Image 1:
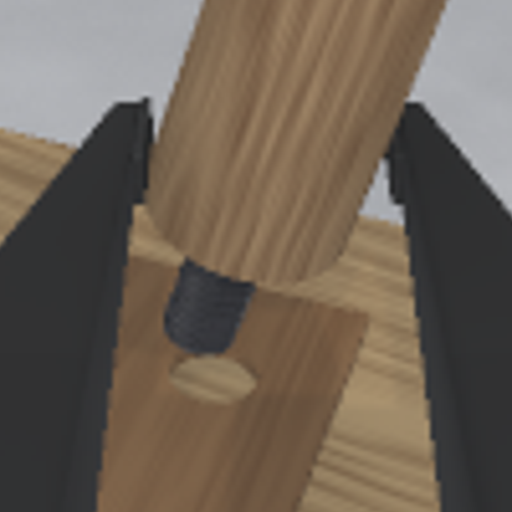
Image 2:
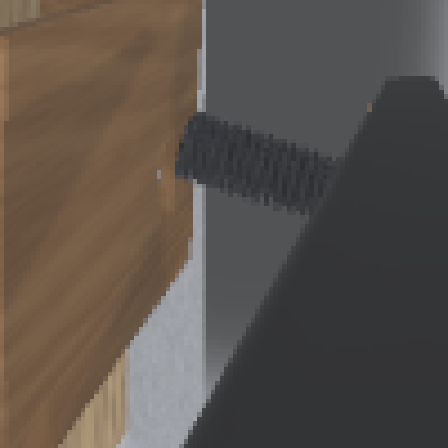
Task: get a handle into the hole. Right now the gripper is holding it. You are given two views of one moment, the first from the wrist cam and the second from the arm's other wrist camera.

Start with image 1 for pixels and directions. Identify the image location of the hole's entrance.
[213, 372]

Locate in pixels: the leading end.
[197, 330]

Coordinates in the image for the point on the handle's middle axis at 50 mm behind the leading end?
[315, 23]

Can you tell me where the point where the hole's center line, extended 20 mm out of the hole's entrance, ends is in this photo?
[224, 248]

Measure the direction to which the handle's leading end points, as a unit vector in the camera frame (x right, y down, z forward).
[-0.29, 0.81, 0.51]

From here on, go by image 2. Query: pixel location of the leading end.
[186, 143]

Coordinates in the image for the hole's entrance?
[167, 182]

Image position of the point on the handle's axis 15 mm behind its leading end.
[291, 178]

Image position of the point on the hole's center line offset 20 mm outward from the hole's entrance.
[318, 195]

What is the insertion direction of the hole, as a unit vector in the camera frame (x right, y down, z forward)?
[-1.00, -0.08, 0.01]

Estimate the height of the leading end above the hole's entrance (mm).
1.2 mm

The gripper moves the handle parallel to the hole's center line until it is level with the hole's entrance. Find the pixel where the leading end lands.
[177, 143]

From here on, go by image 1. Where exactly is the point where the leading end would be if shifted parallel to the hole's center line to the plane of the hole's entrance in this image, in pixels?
[197, 336]

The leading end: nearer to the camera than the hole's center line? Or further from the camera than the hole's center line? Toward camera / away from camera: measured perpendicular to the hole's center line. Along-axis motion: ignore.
Further

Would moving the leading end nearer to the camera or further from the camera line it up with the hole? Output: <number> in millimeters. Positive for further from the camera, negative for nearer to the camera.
-6.9

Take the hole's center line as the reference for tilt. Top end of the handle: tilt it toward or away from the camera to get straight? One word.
away

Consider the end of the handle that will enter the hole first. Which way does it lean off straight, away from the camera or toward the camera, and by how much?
Away from the camera, 5°

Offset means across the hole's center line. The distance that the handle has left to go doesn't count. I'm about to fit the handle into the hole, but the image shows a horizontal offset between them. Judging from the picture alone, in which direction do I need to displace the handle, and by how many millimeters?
Right, 2.4 mm.

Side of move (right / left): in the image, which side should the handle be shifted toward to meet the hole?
Right

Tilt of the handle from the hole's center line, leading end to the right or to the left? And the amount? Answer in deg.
Left, 12°
